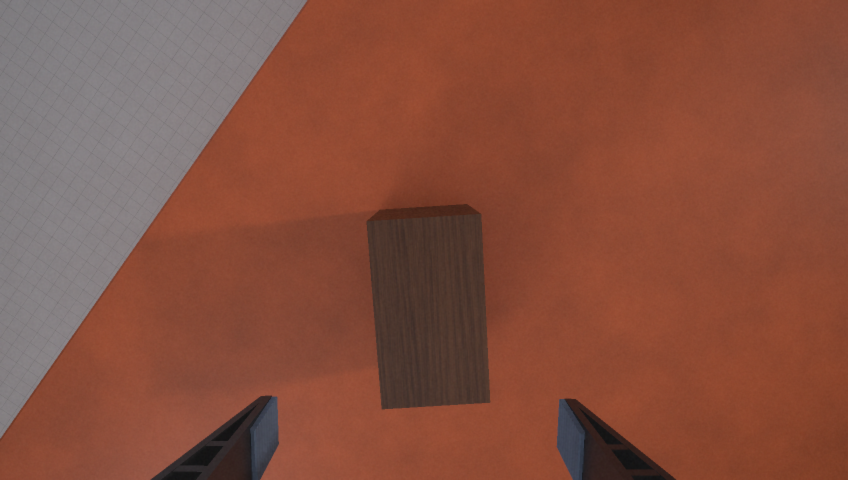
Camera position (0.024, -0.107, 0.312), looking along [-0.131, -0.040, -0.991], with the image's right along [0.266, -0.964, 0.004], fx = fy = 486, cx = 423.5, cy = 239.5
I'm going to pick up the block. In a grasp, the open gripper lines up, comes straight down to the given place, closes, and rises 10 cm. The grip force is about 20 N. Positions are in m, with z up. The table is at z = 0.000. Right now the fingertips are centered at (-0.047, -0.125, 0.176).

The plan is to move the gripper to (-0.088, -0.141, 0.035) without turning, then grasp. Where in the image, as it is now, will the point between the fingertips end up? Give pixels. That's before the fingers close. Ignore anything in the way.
(427, 370)

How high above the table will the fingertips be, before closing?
0.035 m

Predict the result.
It's held firmly, and lifts cleanly.

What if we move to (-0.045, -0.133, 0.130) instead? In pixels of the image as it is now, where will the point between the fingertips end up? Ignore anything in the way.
(439, 361)
